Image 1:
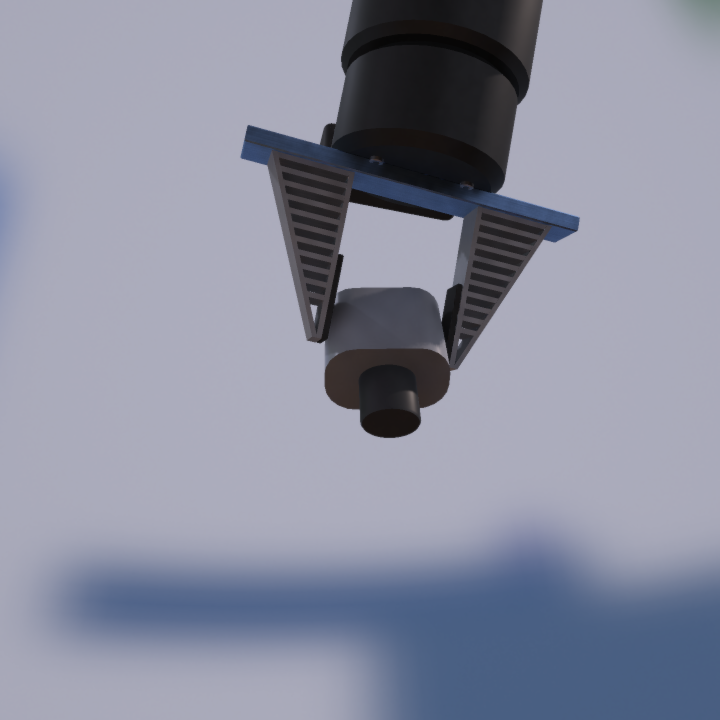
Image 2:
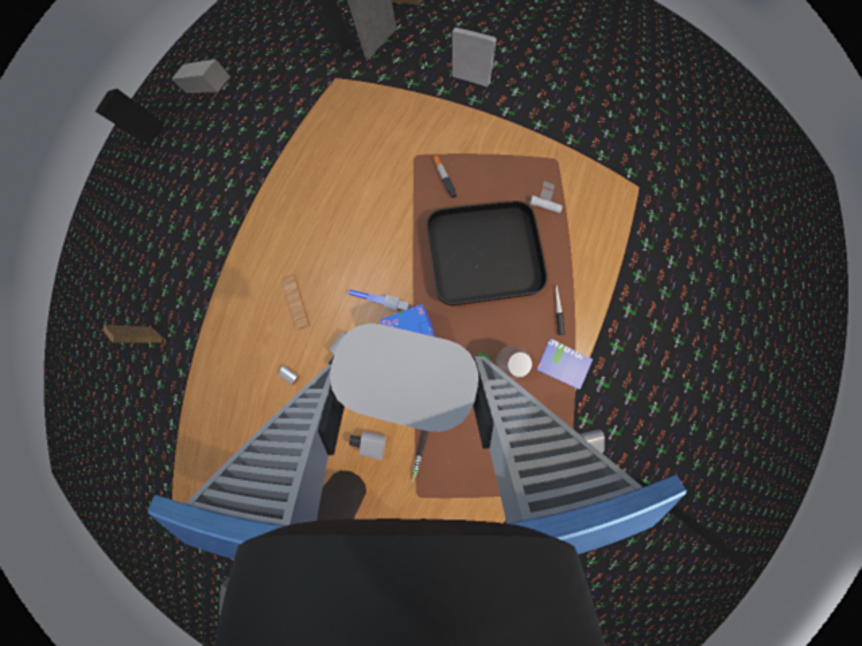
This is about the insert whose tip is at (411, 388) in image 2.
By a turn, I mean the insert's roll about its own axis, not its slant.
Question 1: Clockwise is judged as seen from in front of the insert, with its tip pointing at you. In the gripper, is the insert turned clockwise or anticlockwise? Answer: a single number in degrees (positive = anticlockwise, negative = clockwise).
16.9

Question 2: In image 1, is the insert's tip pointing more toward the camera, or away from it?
toward

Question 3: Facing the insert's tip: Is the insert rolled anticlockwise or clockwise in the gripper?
anticlockwise

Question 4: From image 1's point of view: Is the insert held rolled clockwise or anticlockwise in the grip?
anticlockwise

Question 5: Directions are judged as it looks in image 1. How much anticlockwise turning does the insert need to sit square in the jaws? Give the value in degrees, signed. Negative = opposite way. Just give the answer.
-16.9
